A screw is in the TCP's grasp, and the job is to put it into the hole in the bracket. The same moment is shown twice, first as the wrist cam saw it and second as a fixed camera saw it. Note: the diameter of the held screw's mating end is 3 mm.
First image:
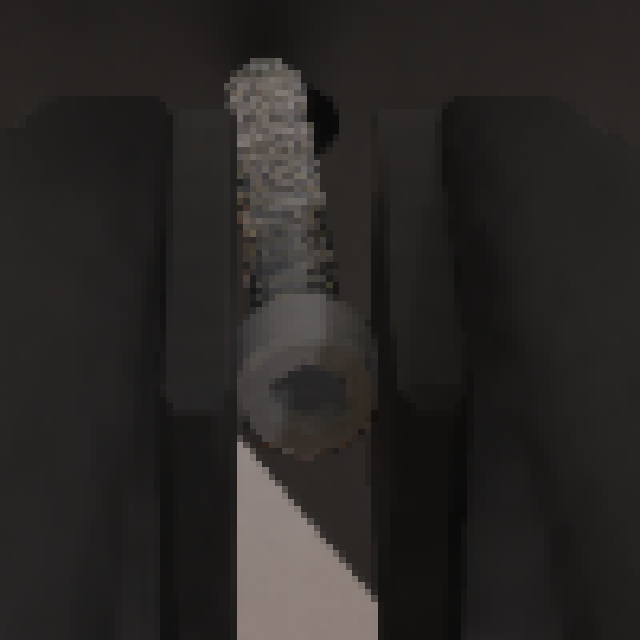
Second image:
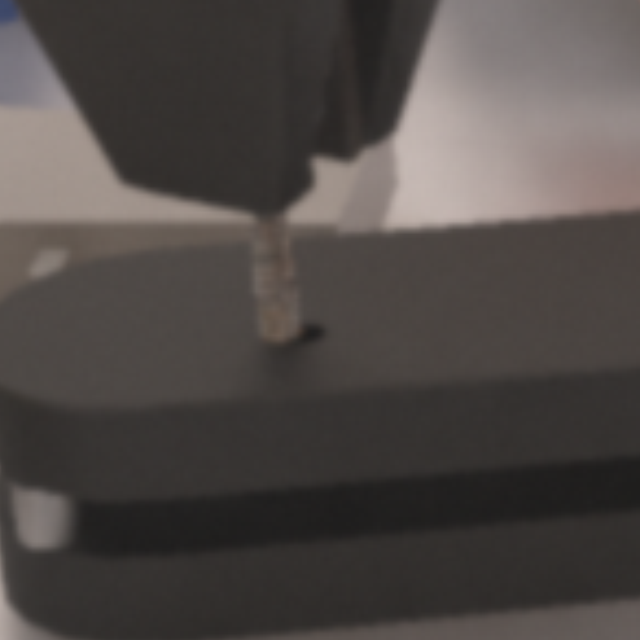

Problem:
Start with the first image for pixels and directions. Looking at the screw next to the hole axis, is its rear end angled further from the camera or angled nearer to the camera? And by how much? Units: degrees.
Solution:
1° nearer
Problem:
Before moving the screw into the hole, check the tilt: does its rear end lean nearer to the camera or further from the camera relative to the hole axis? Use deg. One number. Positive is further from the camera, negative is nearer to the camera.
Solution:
-1
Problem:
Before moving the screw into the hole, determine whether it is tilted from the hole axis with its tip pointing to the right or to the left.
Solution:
Left
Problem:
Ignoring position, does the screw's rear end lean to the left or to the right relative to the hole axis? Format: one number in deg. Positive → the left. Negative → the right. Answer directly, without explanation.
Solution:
-3
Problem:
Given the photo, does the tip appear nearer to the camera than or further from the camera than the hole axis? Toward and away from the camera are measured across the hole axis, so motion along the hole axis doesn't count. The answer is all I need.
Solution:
Nearer
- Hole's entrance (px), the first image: [294, 123]
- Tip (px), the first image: [264, 92]
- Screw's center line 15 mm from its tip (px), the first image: [294, 299]
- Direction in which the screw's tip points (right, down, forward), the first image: [-0.06, -0.46, 0.88]
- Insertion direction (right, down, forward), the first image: [-0.02, -0.49, 0.87]
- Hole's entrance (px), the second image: [305, 333]
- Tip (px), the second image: [280, 334]
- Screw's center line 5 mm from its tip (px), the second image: [274, 275]
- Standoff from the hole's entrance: 0.000 m
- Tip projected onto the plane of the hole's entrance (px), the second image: [280, 336]
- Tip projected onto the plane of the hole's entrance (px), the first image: [264, 90]
